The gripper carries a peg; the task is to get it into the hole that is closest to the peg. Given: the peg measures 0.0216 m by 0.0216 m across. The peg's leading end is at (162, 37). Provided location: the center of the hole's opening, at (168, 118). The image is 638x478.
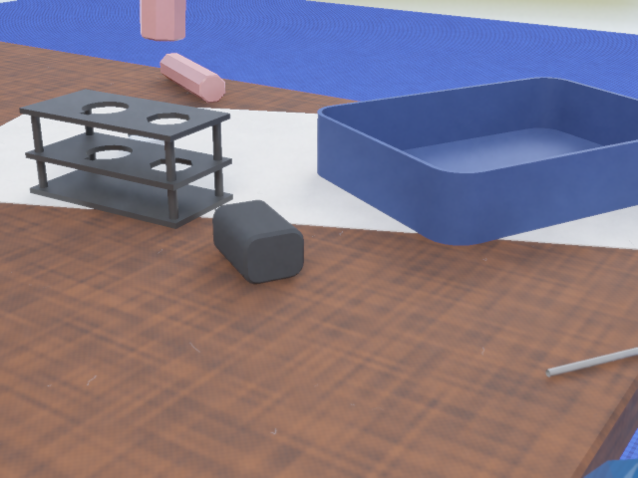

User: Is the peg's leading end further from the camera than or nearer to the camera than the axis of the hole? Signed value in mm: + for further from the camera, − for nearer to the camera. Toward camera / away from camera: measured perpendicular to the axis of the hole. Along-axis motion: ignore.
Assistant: -1.0
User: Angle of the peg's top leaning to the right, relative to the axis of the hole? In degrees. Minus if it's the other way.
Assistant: +4
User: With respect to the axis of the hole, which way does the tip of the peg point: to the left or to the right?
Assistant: left
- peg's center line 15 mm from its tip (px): (162, 6)
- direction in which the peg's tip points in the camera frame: [-0.07, 0.90, 0.42]
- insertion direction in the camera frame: [-0.01, 0.92, 0.39]
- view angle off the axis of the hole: 75 degrees
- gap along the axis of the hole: 42.6 mm
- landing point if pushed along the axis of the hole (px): (167, 118)
